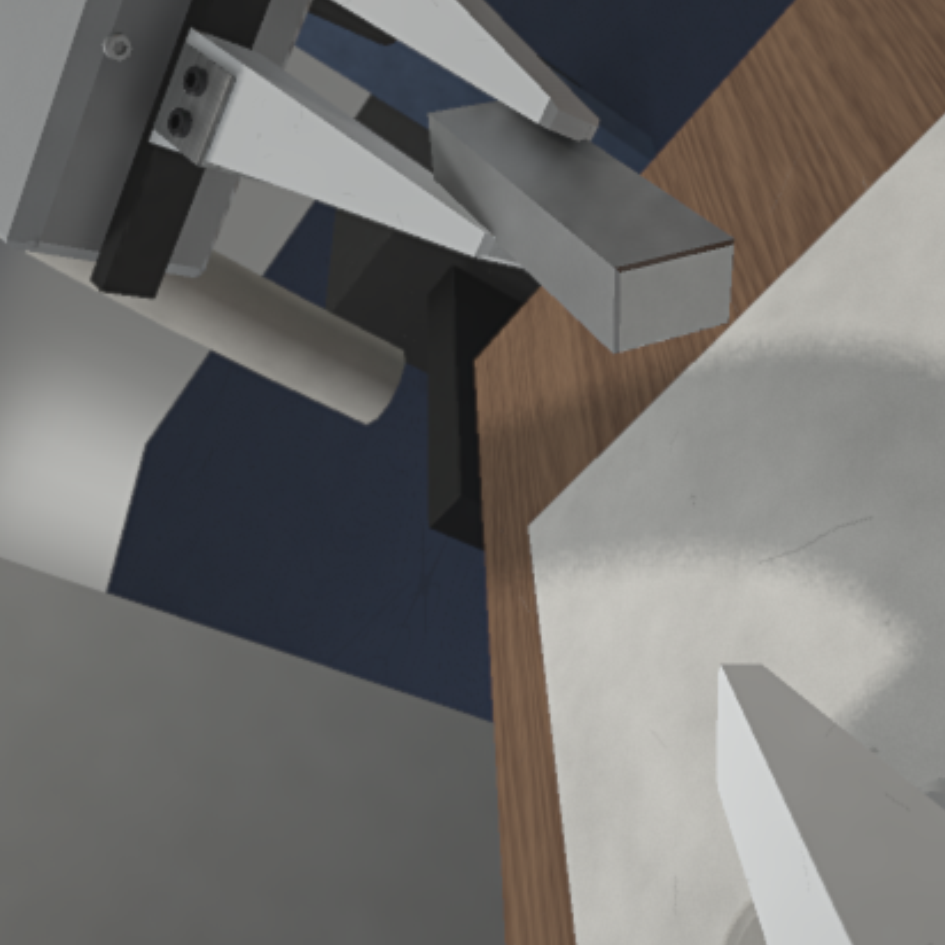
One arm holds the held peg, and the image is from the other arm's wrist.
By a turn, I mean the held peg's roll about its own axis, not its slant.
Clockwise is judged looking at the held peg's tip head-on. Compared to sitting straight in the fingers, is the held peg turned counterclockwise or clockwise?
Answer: Counterclockwise

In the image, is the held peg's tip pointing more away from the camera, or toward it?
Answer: Toward
